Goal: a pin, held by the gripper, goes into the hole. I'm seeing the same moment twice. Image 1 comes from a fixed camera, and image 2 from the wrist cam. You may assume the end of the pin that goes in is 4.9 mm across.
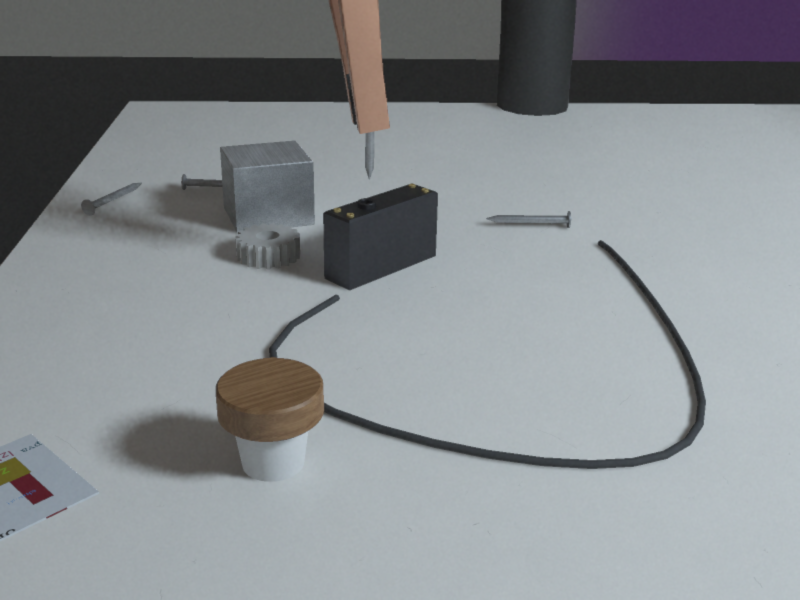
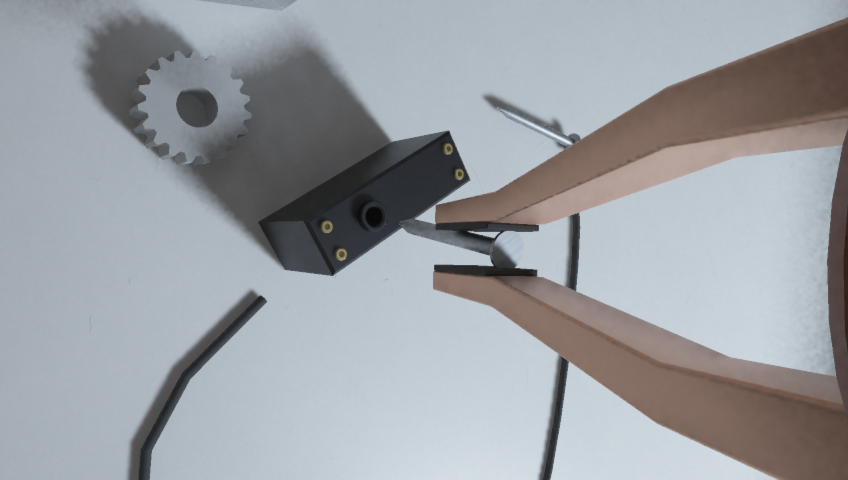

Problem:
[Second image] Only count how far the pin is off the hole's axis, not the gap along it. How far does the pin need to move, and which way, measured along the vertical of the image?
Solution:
2.5 mm toward the top

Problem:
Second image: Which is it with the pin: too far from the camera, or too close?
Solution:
Too far from the camera, 0.9 mm.

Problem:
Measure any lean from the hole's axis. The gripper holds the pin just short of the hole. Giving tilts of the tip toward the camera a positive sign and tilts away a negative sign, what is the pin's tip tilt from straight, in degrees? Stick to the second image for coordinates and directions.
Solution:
-2°

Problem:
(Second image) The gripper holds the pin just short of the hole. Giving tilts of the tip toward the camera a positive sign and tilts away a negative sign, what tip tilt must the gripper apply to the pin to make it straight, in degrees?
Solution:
+2°

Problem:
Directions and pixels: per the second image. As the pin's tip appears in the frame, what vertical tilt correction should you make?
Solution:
Tip tilted down

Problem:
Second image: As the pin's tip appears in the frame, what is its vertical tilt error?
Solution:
Tip tilted up

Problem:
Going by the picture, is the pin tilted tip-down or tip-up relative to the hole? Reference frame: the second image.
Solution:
tip-up
